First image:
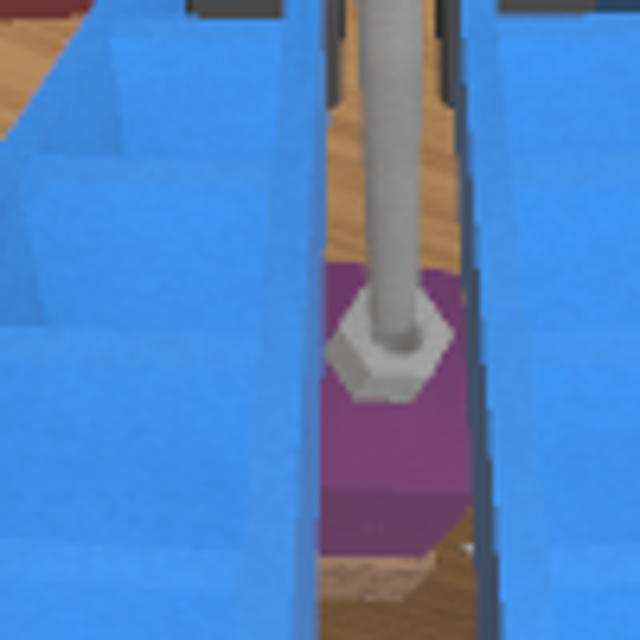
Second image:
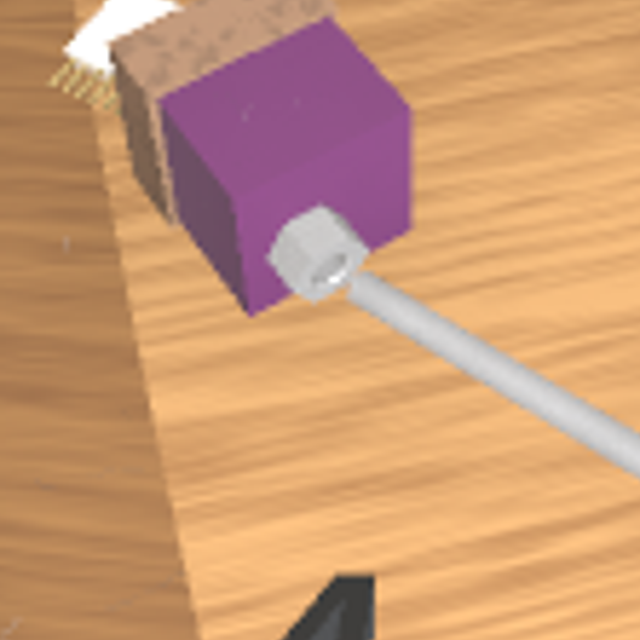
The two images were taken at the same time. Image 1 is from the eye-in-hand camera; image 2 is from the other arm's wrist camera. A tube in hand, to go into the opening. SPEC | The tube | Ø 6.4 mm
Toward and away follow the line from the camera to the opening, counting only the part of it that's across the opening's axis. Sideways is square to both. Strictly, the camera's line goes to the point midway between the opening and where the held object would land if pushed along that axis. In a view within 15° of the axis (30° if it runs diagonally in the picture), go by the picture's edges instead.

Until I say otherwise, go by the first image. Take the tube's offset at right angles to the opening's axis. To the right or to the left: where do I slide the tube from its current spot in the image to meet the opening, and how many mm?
To the right, 1.9 mm
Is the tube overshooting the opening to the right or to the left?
left
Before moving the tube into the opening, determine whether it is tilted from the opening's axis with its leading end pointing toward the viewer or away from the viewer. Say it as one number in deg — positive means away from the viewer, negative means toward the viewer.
14
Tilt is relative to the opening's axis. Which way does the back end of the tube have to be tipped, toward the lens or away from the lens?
Away from the lens
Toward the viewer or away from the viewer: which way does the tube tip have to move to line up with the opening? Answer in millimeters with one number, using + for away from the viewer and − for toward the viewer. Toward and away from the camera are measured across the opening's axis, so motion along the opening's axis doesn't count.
1.3
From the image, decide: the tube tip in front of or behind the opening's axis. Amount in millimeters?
1.3 mm in front
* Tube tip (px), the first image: (393, 311)
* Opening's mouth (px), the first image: (397, 330)
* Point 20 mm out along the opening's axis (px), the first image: (442, 262)
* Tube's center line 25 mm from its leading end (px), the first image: (392, 237)
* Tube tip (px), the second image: (358, 286)
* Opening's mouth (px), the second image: (331, 270)
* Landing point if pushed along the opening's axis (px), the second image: (341, 264)
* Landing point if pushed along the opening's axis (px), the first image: (381, 329)
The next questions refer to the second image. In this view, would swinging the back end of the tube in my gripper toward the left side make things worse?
No
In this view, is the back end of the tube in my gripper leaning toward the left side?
No
